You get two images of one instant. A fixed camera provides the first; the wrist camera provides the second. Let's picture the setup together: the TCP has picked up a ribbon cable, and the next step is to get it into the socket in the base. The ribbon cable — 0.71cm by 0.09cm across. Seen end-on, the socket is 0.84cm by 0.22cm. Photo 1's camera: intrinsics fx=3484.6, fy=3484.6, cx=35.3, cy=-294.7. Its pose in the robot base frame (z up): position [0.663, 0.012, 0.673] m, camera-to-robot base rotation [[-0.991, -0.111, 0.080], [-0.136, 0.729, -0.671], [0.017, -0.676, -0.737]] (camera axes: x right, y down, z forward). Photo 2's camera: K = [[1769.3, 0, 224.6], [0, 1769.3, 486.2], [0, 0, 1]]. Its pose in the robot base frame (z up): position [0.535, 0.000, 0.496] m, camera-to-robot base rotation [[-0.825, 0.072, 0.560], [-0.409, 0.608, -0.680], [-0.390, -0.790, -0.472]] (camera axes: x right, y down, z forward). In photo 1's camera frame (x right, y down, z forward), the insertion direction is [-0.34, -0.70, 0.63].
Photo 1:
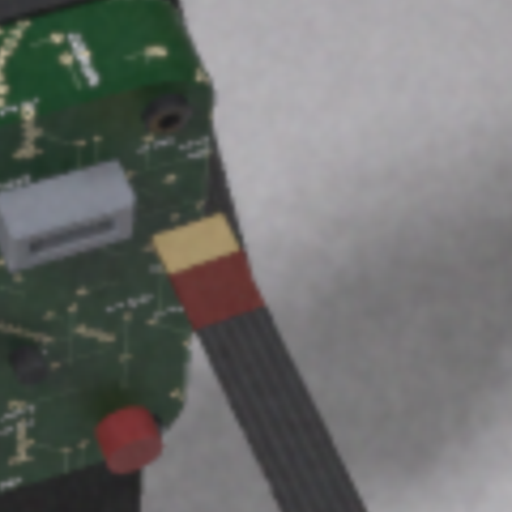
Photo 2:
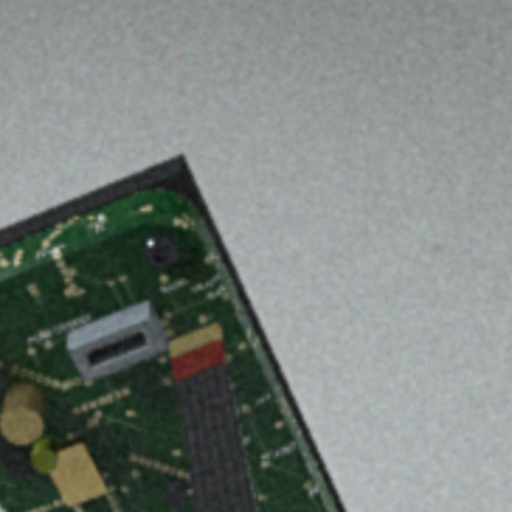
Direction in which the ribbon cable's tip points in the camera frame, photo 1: [-0.38, -0.75, 0.54]
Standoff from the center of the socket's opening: 1.4 mm
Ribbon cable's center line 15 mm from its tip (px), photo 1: (253, 365)
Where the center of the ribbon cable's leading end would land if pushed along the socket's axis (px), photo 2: (194, 330)
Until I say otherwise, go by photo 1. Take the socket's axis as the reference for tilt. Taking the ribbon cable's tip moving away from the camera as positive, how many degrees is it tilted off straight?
-6.5°
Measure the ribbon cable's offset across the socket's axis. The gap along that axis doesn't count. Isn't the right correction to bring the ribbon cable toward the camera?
Yes
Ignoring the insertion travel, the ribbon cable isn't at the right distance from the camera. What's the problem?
It's too far from the camera.
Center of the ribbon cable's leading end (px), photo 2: (194, 335)
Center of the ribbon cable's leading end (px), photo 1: (186, 227)
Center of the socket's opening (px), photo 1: (73, 238)
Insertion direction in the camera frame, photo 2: [-0.02, -0.51, 0.86]
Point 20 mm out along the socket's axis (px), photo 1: (151, 418)
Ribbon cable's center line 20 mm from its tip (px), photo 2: (208, 415)
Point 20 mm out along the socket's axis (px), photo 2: (111, 420)
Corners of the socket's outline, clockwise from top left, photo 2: (85, 354), (141, 332), (148, 345), (92, 368)
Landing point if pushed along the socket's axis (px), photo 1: (181, 216)
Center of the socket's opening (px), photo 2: (116, 350)
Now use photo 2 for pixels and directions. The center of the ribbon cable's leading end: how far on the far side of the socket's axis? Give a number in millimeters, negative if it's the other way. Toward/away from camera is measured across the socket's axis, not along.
-3.4
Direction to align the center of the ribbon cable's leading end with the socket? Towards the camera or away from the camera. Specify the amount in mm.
3.4 mm away
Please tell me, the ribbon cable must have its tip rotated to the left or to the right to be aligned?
To the right.
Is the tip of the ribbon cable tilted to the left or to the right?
The tip is tilted to the left.
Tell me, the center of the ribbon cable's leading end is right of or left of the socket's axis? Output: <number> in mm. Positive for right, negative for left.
+10.3
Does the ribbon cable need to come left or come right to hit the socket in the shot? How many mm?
Left, 10.3 mm
